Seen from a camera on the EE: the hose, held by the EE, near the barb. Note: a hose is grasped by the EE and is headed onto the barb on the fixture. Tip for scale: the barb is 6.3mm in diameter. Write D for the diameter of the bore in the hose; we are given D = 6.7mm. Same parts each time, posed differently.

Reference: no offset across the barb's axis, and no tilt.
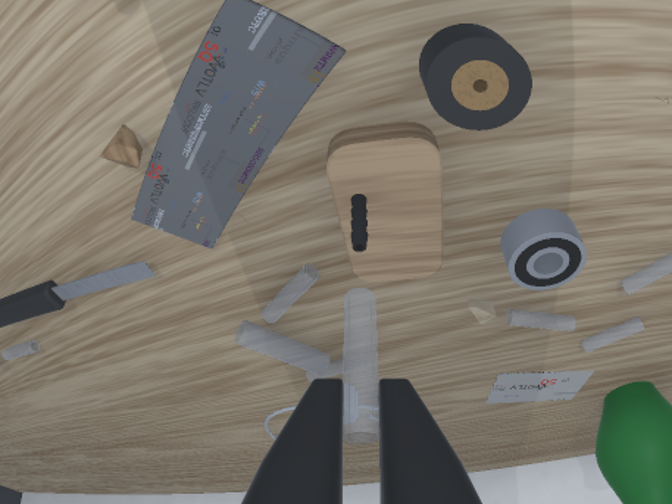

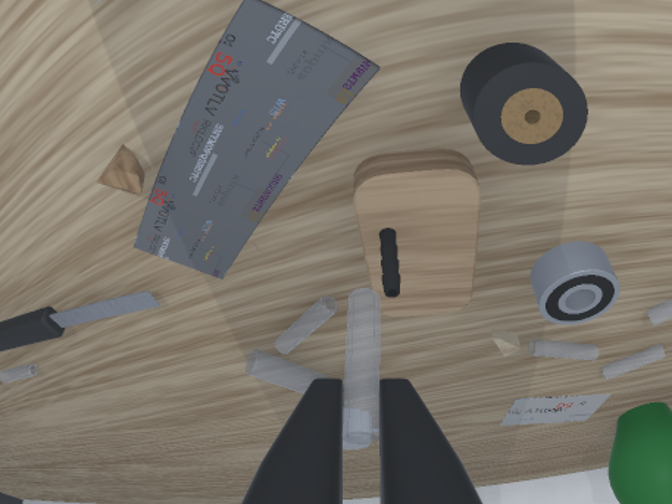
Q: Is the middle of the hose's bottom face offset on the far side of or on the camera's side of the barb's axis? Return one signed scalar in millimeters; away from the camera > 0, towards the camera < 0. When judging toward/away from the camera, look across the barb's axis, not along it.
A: 0.3
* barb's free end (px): [392, 292]
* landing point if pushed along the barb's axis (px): [364, 294]

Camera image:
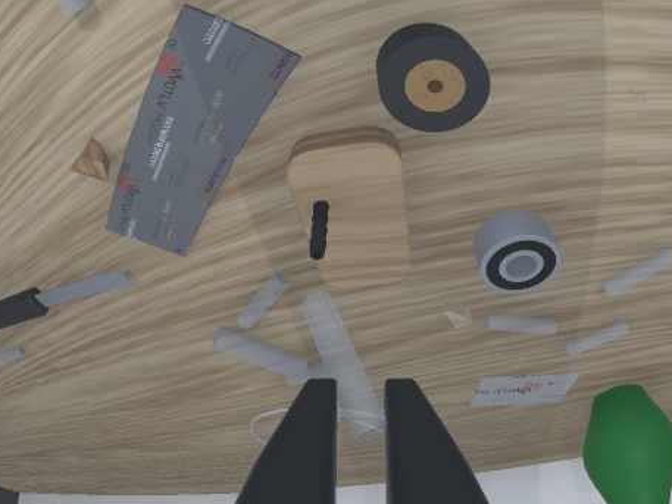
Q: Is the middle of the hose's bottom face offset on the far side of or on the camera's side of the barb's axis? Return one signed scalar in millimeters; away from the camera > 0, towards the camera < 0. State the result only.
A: -1.5
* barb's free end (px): [317, 255]
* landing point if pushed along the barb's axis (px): [319, 252]

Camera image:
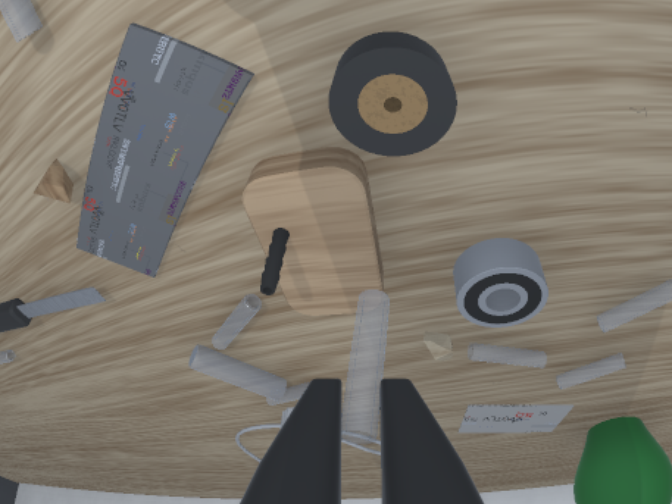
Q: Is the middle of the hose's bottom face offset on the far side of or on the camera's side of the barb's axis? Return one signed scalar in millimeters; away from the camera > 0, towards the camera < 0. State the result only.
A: -5.3
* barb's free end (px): [267, 290]
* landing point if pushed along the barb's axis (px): [374, 293]

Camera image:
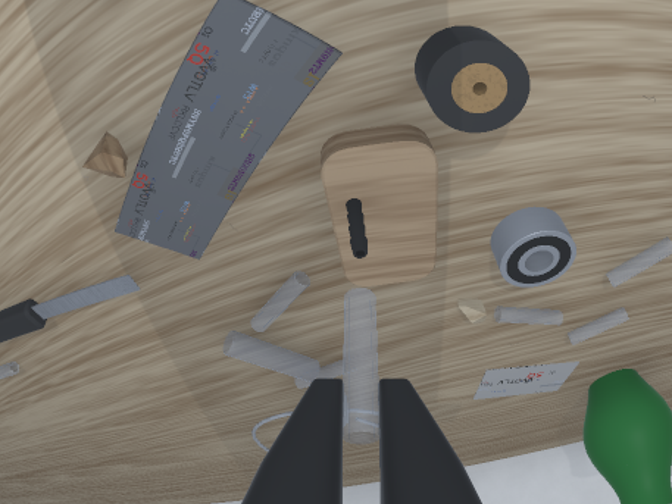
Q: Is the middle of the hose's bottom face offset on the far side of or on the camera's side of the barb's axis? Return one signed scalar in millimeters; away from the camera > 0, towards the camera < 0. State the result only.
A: 0.1
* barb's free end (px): [360, 253]
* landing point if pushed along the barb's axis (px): [355, 254]

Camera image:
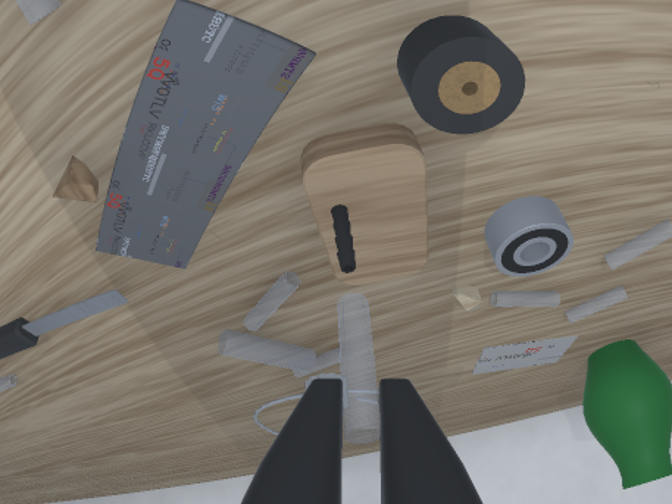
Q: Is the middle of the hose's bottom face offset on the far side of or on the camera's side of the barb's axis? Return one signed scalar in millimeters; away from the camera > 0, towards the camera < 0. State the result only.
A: 2.2
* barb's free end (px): [348, 268]
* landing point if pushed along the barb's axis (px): [348, 272]

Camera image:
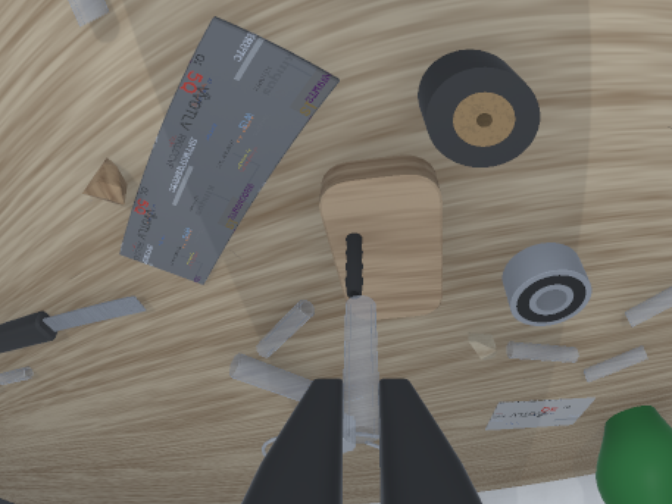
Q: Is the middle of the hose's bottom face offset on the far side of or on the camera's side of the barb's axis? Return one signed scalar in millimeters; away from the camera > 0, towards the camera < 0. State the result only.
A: -0.3
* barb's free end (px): [354, 294]
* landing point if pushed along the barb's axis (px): [360, 293]

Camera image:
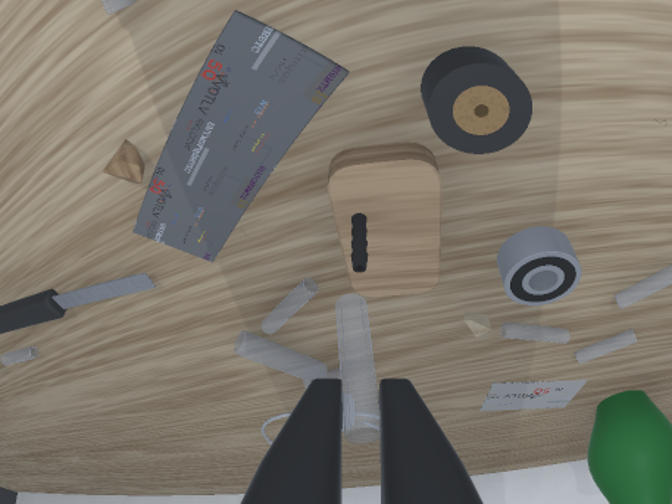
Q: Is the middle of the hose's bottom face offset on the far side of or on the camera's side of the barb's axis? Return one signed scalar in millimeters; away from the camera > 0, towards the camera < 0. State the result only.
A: -4.2
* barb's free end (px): [359, 268]
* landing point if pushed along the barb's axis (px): [351, 260]
